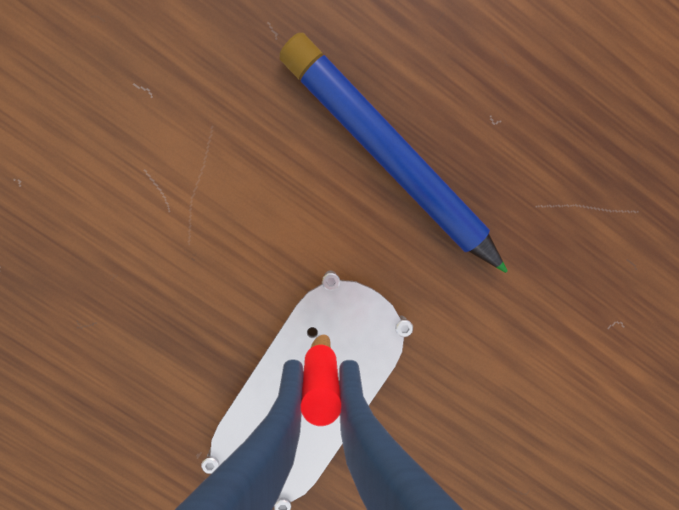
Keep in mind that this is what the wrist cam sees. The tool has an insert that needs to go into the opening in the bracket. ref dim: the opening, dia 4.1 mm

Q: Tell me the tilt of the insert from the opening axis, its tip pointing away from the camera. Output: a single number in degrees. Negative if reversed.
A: 0
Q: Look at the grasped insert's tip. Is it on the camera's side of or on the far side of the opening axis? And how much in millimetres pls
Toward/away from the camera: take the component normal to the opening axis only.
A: 0.7 mm to the camera's side
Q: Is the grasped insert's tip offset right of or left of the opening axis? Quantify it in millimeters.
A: 2.8 mm right
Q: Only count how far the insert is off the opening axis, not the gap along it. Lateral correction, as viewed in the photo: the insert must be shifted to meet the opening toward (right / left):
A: Left
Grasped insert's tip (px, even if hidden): [320, 339]
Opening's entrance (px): [312, 332]
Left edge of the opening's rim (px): [306, 332]
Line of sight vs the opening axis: 16°
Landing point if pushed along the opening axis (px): [320, 330]
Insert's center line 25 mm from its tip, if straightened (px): [320, 364]
